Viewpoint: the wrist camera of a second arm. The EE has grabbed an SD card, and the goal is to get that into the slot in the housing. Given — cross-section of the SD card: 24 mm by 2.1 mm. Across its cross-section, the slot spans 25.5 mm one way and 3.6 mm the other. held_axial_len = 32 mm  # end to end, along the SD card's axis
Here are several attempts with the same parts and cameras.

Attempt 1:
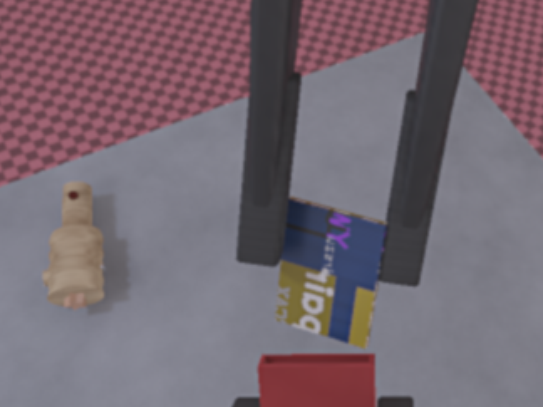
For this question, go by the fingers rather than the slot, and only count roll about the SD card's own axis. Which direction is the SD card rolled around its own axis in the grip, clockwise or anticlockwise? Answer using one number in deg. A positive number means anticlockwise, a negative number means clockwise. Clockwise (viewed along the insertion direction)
-19
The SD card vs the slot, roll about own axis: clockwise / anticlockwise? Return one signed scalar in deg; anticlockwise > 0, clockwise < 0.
-19
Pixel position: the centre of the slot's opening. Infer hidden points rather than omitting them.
(317, 358)
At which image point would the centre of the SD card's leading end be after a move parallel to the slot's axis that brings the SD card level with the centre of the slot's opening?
(322, 355)
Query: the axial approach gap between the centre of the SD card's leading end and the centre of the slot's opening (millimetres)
6.1 mm

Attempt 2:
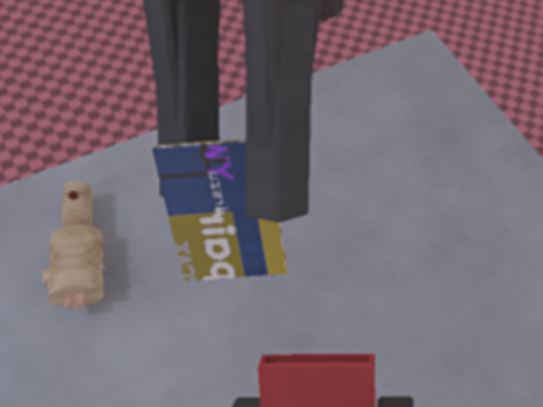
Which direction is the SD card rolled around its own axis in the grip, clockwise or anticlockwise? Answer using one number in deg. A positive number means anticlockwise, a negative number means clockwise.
29
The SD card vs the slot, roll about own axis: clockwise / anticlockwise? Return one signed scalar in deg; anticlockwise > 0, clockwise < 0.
-1
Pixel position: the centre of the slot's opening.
(317, 358)
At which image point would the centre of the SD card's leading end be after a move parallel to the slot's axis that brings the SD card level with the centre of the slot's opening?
(244, 361)
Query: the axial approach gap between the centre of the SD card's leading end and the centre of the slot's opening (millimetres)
22.4 mm

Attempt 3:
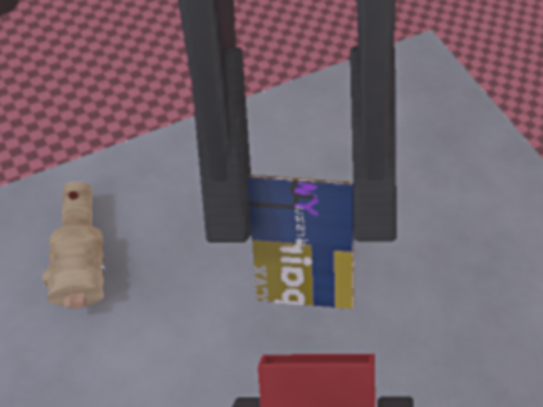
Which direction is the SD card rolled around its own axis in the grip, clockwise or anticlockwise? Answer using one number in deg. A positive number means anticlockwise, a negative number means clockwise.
-8
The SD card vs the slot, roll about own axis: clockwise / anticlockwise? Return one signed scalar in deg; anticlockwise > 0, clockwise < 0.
-8
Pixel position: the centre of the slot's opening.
(317, 358)
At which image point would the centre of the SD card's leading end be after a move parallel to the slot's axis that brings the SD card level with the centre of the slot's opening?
(307, 349)
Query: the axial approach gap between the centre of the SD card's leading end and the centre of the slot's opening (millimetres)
12.4 mm

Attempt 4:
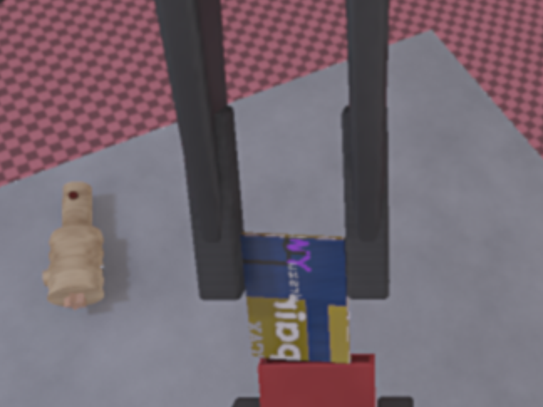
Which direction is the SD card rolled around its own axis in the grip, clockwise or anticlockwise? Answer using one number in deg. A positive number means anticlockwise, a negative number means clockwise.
-8
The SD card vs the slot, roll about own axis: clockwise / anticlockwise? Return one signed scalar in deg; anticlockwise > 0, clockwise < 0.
-8
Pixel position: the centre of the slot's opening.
(317, 358)
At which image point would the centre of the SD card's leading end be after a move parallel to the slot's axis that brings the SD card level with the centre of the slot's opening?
(301, 359)
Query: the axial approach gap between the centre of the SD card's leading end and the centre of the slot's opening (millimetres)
0.2 mm

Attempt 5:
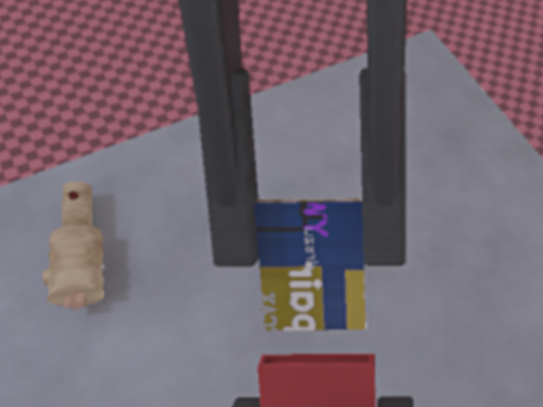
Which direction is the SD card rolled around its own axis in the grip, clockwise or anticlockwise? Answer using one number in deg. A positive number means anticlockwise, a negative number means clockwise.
0
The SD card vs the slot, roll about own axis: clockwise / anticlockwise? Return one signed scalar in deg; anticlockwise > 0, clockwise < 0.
0
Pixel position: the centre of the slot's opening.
(317, 358)
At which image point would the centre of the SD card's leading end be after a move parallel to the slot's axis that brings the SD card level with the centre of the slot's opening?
(317, 358)
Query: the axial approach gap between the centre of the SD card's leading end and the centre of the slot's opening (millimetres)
8.2 mm

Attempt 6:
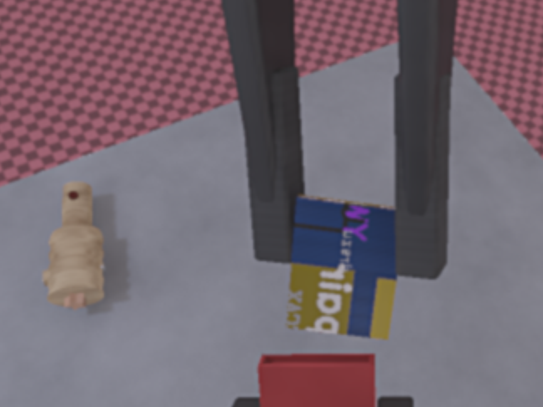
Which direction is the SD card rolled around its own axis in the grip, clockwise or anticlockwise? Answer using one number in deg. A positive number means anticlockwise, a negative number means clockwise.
16
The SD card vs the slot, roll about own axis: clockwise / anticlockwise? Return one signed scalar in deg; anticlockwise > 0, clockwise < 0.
0
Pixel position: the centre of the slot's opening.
(317, 358)
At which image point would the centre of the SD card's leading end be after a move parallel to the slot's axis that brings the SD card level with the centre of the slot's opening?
(338, 365)
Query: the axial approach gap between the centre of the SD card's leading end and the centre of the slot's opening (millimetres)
8.8 mm

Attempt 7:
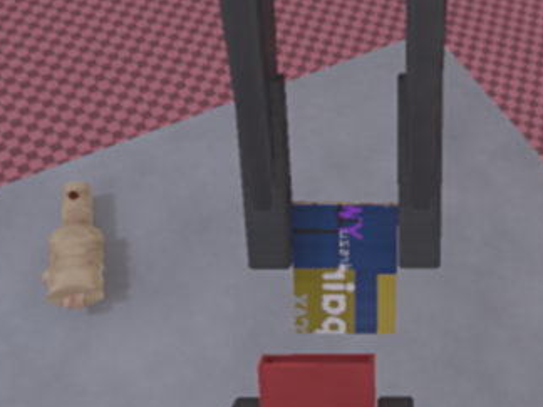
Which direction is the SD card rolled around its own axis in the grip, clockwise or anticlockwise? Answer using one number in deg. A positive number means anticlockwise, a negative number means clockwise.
0
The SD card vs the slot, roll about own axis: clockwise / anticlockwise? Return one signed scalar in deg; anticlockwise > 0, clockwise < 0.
0
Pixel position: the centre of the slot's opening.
(317, 358)
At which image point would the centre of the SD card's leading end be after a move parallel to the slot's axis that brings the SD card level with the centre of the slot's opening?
(346, 357)
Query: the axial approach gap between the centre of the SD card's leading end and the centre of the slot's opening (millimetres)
6.9 mm

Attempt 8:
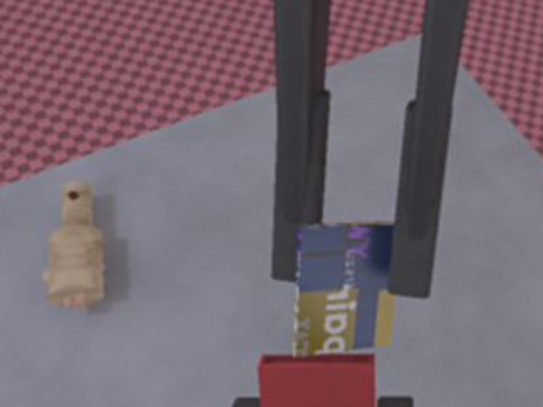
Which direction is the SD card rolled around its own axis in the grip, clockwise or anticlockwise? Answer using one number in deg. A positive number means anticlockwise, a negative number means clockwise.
28
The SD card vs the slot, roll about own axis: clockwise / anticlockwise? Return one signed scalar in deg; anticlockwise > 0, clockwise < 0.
22
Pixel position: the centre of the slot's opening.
(317, 358)
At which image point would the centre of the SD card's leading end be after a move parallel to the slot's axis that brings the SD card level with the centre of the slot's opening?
(342, 360)
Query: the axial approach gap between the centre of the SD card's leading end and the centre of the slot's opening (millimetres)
3.0 mm
